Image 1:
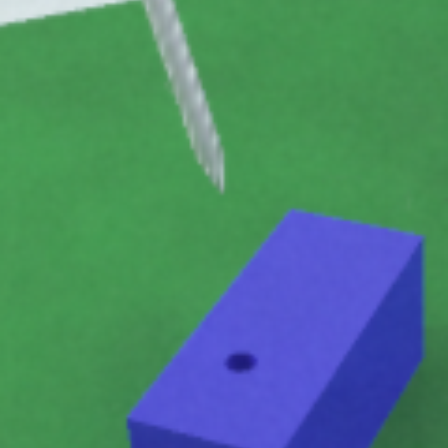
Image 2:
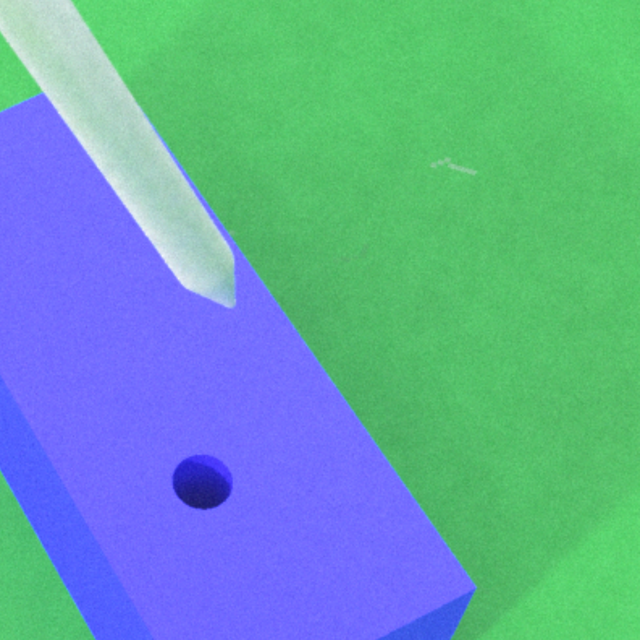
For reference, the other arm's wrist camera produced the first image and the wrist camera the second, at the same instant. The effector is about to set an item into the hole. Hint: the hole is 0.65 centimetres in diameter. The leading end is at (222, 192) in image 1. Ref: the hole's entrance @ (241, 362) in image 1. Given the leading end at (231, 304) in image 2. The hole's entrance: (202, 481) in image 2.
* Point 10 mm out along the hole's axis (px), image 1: (237, 321)
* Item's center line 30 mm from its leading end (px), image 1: (170, 38)
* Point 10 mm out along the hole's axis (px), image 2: (206, 441)
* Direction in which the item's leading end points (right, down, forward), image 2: [0.45, 0.44, 0.78]
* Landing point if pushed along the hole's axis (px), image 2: (209, 492)
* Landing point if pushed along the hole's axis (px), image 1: (238, 366)

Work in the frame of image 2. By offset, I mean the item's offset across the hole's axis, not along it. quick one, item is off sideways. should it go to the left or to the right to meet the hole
to the left

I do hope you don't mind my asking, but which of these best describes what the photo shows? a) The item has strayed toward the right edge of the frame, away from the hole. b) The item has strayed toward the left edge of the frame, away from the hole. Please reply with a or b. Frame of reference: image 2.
a

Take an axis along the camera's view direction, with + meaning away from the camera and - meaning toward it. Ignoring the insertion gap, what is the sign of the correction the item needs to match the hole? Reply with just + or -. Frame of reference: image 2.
+

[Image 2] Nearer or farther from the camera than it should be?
nearer

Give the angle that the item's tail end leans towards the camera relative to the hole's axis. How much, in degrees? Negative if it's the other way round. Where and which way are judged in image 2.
5

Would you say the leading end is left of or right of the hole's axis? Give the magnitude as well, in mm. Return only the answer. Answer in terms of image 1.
Left, 0.6 mm

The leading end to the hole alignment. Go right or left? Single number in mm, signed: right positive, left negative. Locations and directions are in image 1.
0.6

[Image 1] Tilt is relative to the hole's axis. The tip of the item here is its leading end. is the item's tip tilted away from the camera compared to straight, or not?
no

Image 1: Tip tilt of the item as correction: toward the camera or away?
As correction, the tip should be tilted 16° away from the camera.
